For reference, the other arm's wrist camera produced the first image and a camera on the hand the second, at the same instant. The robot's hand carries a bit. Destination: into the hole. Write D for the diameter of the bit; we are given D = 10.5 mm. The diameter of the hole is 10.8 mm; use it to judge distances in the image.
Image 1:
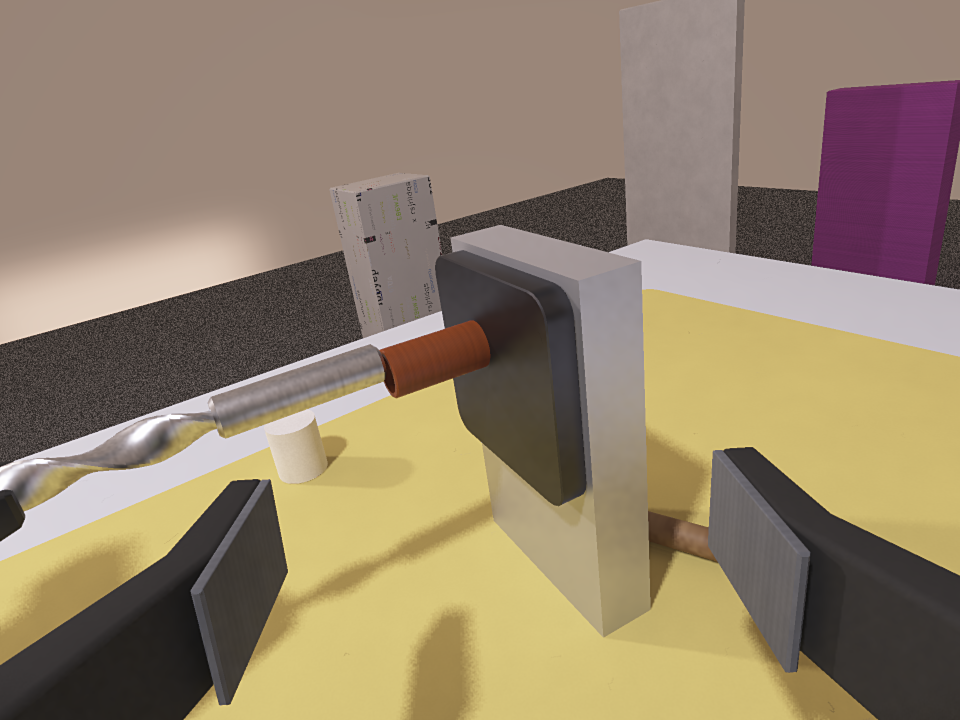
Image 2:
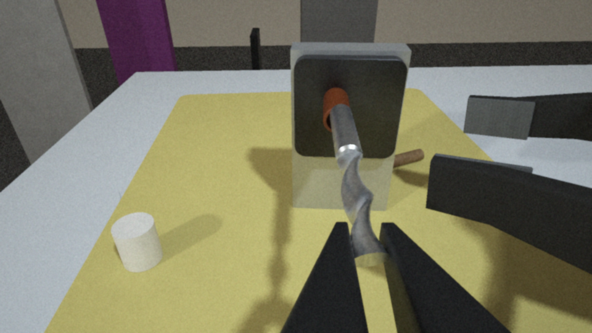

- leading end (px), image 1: (379, 361)
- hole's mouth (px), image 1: (386, 374)
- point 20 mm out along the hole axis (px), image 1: (314, 398)
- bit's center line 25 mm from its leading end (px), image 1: (286, 394)
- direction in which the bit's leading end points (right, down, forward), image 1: [0.86, -0.31, 0.41]
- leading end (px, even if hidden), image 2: (340, 113)
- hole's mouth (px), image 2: (337, 120)
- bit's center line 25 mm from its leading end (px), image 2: (345, 137)
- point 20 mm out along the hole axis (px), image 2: (338, 139)
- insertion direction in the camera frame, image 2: [0.06, -0.53, 0.85]
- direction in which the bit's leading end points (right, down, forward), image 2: [0.02, -0.53, 0.85]
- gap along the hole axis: 2 mm
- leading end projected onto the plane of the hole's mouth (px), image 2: (340, 112)
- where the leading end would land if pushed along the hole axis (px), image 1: (385, 360)
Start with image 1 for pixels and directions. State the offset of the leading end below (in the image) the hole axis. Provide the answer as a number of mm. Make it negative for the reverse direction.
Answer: -4
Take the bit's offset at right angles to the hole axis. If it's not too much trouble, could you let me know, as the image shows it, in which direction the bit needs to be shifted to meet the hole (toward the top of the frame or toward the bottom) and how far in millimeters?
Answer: Toward the bottom of the frame, 4 mm
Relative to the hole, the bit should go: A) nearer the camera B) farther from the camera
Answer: B
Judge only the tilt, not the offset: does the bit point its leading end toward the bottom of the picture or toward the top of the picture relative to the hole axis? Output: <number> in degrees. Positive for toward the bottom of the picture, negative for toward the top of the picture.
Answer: -1
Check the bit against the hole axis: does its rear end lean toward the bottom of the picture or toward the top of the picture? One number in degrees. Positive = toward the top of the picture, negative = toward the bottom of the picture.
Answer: -1
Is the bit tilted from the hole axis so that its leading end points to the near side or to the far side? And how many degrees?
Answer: 2° to the far side
